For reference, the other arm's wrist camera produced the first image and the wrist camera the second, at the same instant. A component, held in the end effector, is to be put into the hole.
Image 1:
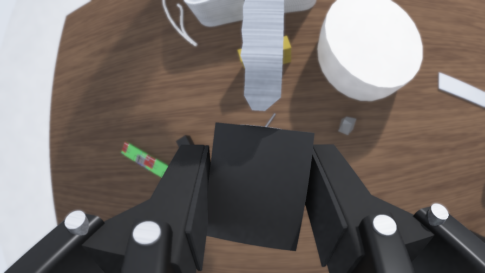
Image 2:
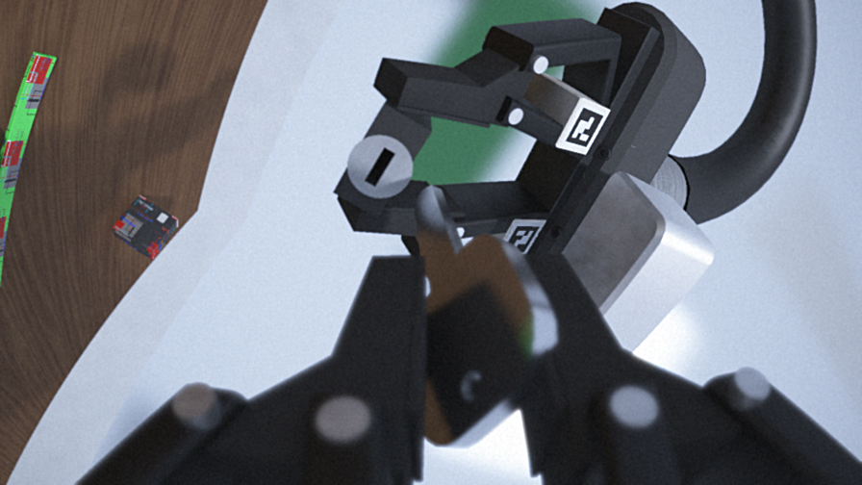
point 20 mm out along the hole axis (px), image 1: (269, 57)
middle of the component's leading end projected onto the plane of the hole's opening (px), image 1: (257, 124)
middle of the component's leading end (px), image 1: (258, 110)
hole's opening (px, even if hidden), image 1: (262, 128)

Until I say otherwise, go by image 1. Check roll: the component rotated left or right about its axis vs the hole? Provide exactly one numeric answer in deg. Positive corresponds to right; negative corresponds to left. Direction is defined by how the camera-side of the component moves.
3

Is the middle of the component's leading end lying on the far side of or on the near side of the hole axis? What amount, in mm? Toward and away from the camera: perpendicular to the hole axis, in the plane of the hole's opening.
near side, 12 mm

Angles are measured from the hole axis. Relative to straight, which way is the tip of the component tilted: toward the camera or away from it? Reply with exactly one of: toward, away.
away

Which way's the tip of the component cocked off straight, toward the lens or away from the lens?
Away
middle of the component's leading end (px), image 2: (424, 197)
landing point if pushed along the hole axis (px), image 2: (424, 192)

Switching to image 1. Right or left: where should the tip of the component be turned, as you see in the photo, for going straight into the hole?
left

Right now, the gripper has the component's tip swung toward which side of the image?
Right
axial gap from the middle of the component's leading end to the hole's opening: 3 mm
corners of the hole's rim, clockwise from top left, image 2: (384, 147), (395, 153), (375, 186), (364, 180)
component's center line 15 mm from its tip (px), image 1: (262, 41)
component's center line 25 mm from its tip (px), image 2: (445, 267)
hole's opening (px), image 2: (379, 167)

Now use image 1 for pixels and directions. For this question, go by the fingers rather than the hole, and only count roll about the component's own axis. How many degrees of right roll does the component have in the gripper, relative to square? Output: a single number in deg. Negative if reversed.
-31

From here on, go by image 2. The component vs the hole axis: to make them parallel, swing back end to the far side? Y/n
no

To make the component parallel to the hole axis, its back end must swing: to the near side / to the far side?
near side
